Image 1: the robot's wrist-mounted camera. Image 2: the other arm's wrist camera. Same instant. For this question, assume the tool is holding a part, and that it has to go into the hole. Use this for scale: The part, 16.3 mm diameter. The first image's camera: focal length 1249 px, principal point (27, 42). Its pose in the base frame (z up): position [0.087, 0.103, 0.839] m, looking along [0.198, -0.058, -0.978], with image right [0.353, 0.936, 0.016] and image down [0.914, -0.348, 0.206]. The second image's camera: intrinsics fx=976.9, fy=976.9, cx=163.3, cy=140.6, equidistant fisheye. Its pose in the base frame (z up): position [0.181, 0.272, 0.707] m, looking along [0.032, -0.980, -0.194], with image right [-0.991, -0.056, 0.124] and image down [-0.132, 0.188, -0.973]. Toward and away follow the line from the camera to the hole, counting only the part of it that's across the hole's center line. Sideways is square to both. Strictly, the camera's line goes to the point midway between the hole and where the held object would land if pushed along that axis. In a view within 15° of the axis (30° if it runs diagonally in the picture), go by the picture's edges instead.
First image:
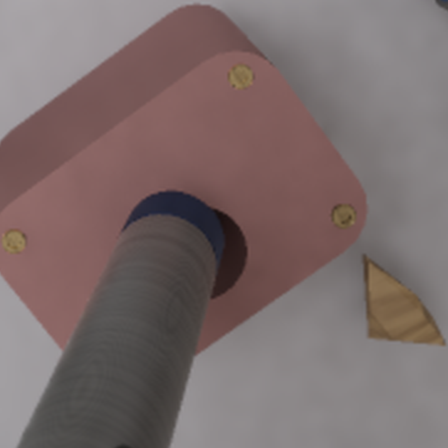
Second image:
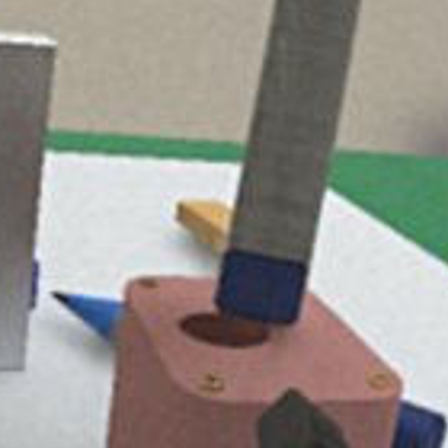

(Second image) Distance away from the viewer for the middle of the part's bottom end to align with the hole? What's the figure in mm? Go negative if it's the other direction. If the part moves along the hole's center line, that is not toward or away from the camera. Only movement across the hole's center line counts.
-2.7

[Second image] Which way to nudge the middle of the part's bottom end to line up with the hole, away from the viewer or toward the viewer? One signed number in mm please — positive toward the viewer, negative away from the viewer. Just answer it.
+2.7

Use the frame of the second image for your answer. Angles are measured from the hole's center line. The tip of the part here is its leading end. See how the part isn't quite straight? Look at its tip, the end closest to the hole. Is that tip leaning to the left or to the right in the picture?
Left

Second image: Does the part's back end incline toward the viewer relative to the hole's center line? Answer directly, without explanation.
no

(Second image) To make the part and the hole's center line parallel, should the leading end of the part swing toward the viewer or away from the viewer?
away
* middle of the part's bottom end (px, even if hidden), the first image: (174, 235)
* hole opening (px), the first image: (196, 254)
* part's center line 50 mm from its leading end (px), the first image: (120, 380)
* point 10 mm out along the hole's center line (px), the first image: (205, 277)
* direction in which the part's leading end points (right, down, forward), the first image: [0.25, -0.22, 0.94]
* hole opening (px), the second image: (224, 329)
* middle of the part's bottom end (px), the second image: (254, 317)
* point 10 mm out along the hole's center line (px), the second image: (232, 278)
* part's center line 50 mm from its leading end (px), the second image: (308, 52)
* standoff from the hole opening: 2.3 mm
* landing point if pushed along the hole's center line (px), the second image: (252, 328)
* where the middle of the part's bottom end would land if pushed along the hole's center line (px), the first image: (173, 230)

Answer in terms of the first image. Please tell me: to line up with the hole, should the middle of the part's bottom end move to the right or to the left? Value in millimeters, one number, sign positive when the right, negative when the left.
+2.3
